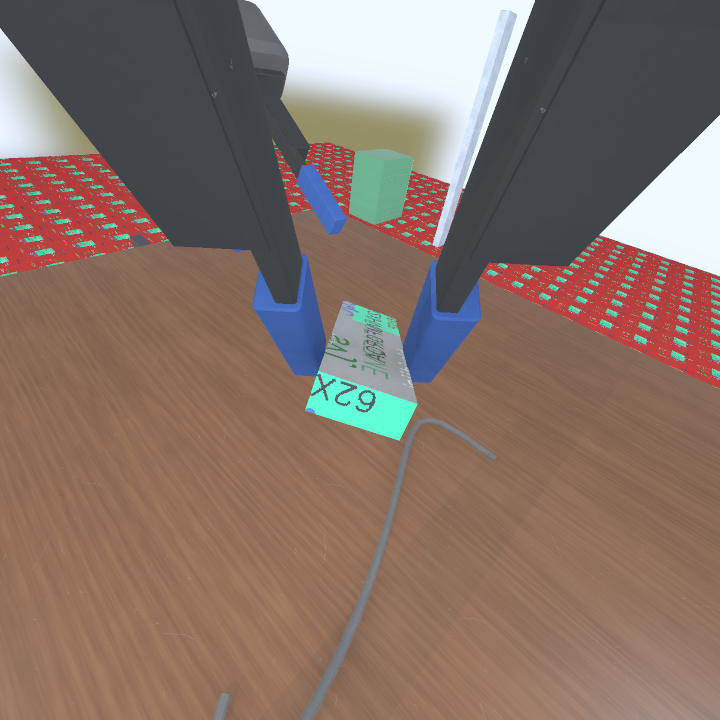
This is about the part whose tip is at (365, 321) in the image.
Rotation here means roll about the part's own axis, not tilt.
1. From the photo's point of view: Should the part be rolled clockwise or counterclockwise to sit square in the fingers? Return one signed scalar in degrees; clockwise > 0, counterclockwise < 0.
-17
